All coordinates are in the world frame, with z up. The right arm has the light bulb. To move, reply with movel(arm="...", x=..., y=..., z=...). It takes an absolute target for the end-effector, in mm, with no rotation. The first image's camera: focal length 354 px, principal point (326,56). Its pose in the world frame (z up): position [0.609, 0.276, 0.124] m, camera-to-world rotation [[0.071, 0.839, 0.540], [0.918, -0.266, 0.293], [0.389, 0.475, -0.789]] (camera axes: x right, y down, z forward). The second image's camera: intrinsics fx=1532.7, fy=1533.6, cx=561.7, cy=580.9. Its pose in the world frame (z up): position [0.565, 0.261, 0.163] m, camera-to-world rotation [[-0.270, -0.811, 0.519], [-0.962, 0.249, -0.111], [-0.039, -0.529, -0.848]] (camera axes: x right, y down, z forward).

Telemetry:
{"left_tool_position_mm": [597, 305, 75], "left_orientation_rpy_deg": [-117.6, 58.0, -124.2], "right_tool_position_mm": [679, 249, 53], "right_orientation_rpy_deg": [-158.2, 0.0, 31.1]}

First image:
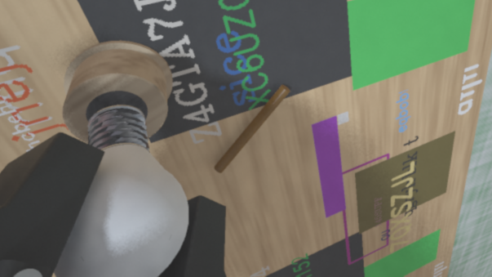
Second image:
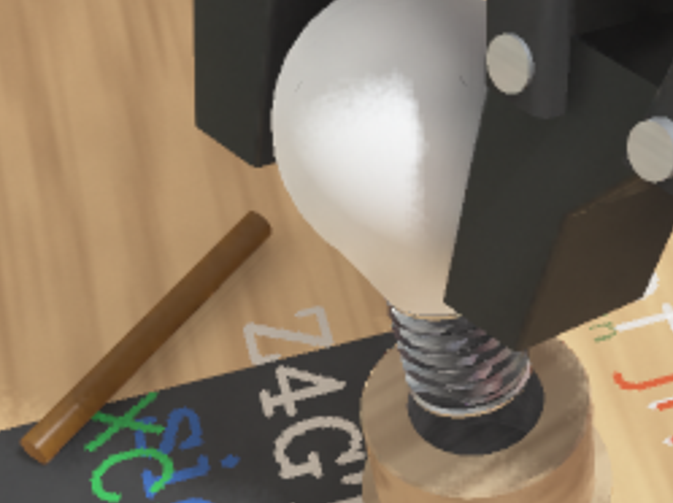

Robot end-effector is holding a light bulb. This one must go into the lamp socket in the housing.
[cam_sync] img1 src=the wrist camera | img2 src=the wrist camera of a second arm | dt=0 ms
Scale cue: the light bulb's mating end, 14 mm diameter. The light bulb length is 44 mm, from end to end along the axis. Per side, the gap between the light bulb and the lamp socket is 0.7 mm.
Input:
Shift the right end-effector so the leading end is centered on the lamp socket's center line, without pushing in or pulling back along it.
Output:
movel(arm="right", x=679, y=249, z=53)
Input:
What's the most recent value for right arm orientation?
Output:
[-158.2, 0.0, 31.1]
